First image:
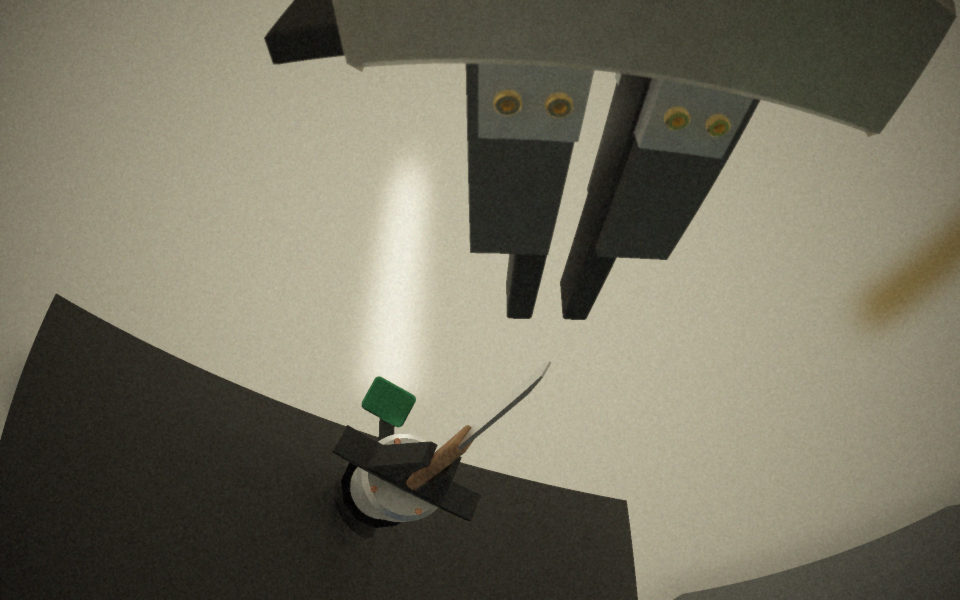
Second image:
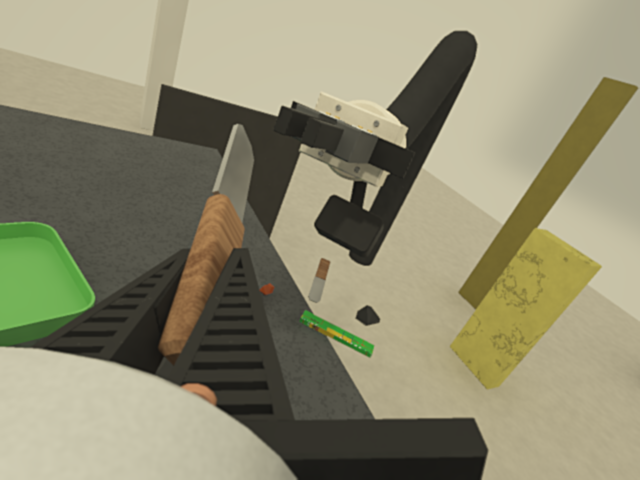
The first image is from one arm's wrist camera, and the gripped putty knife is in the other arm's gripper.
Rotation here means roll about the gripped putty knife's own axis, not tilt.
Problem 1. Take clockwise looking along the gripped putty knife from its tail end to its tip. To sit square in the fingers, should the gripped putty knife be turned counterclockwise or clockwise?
clockwise
